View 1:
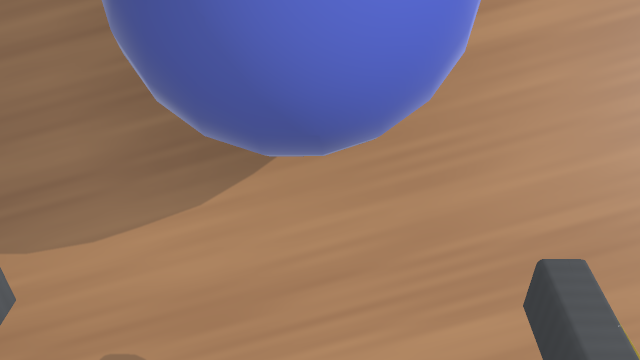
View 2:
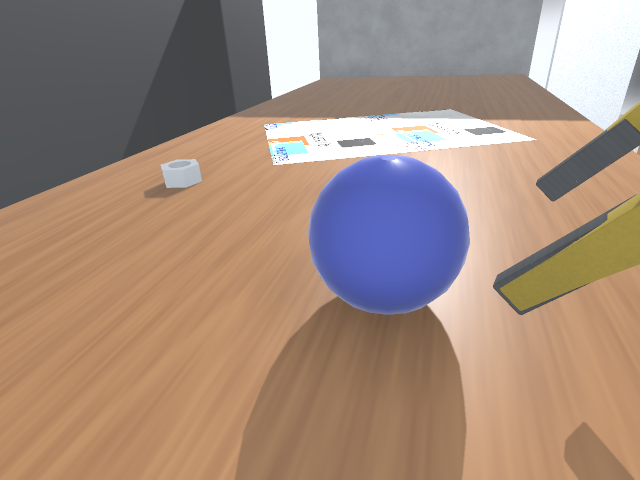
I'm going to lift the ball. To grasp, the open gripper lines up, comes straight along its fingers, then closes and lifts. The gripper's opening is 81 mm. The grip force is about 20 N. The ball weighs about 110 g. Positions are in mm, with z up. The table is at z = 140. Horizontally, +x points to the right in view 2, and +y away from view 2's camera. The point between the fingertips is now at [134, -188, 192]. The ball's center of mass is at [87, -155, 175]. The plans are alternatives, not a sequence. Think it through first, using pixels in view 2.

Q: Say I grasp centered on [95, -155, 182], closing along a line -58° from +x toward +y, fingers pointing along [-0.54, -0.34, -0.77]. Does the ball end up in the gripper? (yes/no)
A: Open fingertips: [350, 194] and [480, 257]
Their height above the table: 42 mm
Way in: clear.
The fingers overlap it by 26 mm from their tips.
Width at the pads: 67 mm
Once gripped, the pads press on it about 15° from head-on.
Weight: about 110 g
Center of mass: [386, 234]
The pads can hold that.
Answer: yes

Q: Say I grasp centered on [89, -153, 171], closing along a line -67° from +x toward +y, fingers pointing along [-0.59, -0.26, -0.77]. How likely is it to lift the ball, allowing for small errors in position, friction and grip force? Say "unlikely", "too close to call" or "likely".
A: Open fingertips: [349, 209] and [446, 284]
Their height above the table: 31 mm
Way in: clear.
The fingers overlap it by 37 mm from their tips.
Width at the pads: 70 mm
Once gripped, the pads press on it head-on.
Weight: about 110 g
Center of mass: [386, 234]
The pads can hold that.
Answer: likely
